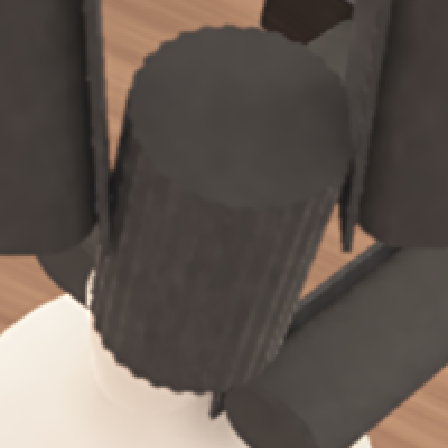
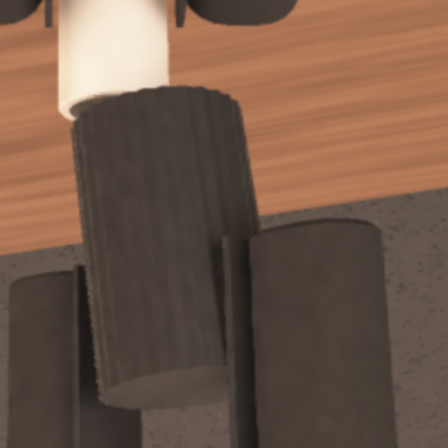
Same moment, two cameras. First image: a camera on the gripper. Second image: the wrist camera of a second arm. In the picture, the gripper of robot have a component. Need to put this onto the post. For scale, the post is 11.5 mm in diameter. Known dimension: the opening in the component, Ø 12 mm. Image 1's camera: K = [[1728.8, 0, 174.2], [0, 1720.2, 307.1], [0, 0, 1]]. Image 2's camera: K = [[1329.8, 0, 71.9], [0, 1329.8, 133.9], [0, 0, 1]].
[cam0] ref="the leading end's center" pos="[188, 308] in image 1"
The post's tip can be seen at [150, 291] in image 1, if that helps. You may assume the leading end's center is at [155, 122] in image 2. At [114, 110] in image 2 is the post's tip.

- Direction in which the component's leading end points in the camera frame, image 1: [-0.14, 0.53, 0.84]
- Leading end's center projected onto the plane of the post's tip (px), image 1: [188, 316]
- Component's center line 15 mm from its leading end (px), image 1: [216, 211]
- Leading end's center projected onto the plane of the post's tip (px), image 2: [155, 109]
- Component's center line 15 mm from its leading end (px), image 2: [174, 260]
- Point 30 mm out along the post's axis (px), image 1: [146, 81]
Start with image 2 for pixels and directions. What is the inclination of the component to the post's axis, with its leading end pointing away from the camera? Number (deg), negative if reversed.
6
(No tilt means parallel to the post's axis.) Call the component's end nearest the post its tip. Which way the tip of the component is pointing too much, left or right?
It points too much to the left.
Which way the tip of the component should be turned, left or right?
It should be turned to the right.
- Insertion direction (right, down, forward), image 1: [0.00, 0.52, 0.85]
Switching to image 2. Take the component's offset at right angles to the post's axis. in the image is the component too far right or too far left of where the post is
too far right
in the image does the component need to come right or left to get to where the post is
left
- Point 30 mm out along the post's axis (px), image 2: [118, 403]
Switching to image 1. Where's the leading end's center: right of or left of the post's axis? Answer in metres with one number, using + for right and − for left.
0.0034
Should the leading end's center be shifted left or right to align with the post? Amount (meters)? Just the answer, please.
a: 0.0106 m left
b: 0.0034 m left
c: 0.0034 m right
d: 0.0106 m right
b
